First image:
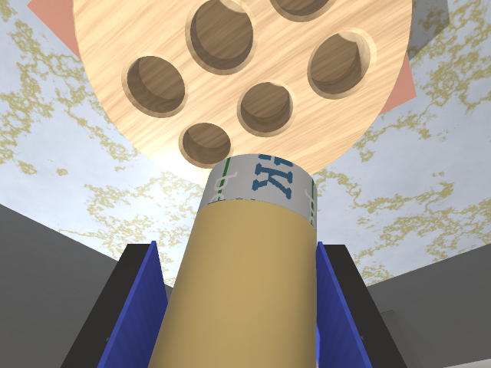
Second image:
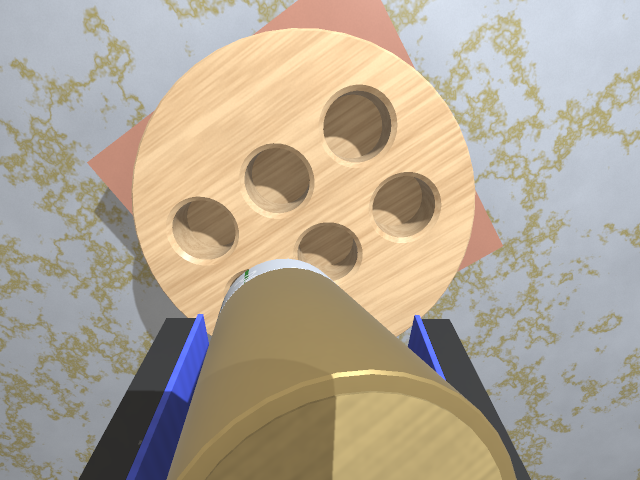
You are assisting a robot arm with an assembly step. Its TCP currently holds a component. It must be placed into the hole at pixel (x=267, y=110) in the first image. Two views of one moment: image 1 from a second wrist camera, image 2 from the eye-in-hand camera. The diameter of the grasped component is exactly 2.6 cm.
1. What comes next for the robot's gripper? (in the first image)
Swing the component's tail end 13° right and 12° toward the camera, pivoting on its tip. Shift the component 6 mm right and 17 mm away from the camera. Then slide it straight in.
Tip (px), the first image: (261, 189)
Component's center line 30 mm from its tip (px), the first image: (239, 329)
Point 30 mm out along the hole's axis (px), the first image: (272, 140)
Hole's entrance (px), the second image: (276, 182)
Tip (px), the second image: (283, 319)
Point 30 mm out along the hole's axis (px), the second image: (267, 197)
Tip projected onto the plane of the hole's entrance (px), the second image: (298, 218)
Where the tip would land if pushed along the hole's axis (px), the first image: (251, 79)
